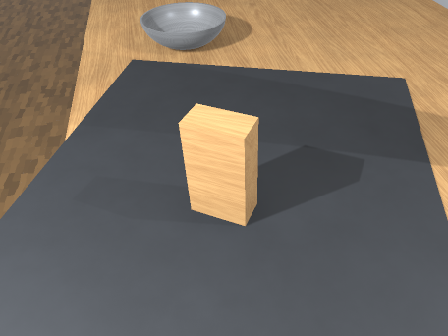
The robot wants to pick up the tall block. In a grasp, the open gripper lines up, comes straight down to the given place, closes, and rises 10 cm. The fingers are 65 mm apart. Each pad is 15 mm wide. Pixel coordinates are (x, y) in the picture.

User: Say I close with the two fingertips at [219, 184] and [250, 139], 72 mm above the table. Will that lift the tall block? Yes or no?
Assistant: Yes
